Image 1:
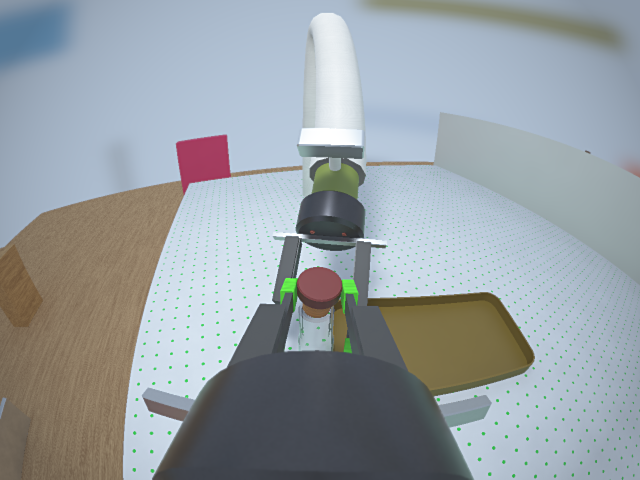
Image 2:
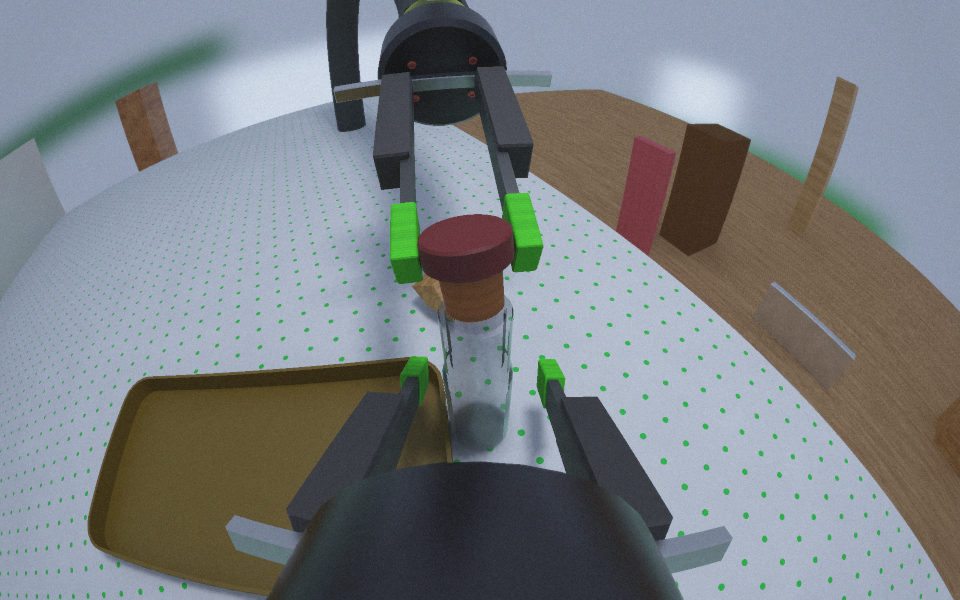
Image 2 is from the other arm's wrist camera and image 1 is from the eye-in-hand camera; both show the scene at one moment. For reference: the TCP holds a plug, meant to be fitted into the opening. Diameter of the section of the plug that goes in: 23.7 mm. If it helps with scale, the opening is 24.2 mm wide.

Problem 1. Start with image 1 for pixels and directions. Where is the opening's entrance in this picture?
(316, 309)
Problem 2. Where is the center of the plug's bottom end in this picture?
(316, 306)
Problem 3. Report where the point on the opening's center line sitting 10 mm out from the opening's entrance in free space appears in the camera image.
(316, 300)
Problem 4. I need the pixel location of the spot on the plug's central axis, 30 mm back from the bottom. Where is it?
(320, 282)
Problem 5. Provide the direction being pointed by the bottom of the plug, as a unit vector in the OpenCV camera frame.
[-0.09, 0.76, 0.64]
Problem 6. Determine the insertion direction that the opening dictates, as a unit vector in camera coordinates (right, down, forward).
[-0.01, 0.87, 0.50]
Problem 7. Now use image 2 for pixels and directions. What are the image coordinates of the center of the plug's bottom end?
(475, 304)
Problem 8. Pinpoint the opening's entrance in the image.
(475, 311)
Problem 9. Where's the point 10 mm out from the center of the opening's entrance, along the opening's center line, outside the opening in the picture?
(474, 291)
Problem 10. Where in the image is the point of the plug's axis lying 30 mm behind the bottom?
(463, 232)
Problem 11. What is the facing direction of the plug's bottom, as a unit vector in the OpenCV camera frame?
[0.12, 0.82, 0.55]
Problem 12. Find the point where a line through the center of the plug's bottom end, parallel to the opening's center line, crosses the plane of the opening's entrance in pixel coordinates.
(475, 311)
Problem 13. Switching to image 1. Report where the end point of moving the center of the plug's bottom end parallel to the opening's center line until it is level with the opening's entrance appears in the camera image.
(316, 309)
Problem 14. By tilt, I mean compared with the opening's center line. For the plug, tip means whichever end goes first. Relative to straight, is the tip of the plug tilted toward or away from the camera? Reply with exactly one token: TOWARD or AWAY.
AWAY
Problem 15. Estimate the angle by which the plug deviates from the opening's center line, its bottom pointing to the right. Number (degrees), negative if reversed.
-5
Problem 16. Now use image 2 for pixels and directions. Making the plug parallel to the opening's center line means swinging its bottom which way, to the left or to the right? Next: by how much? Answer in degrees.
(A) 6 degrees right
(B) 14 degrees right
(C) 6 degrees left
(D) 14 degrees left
C
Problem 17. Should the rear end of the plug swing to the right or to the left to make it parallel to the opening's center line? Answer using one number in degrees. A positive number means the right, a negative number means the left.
6
